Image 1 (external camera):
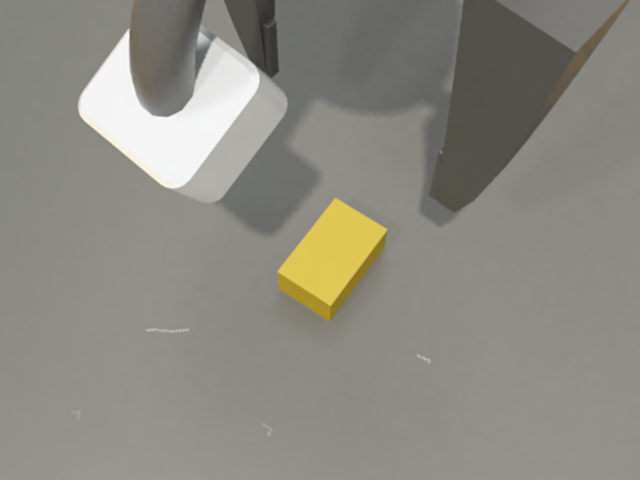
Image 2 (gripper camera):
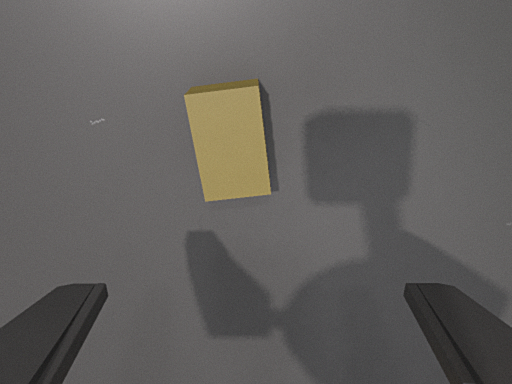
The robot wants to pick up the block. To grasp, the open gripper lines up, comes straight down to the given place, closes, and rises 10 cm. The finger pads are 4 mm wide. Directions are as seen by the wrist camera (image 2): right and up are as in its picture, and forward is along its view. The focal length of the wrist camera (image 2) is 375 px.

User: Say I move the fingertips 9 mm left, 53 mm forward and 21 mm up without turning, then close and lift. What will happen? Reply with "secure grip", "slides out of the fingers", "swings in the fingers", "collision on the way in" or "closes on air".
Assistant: slides out of the fingers

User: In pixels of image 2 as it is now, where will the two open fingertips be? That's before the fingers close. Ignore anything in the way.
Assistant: [138, 197] and [323, 196]

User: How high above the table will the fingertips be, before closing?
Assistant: 12 mm

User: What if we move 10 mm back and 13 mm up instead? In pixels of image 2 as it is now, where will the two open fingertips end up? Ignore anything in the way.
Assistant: [88, 241] and [422, 240]

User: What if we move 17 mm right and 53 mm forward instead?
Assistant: [207, 252] and [393, 252]

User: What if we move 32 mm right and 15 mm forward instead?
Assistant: [243, 274] and [496, 274]

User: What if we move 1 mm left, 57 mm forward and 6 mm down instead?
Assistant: [162, 267] and [342, 267]

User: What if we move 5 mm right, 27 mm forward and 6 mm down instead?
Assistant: [158, 284] and [384, 284]
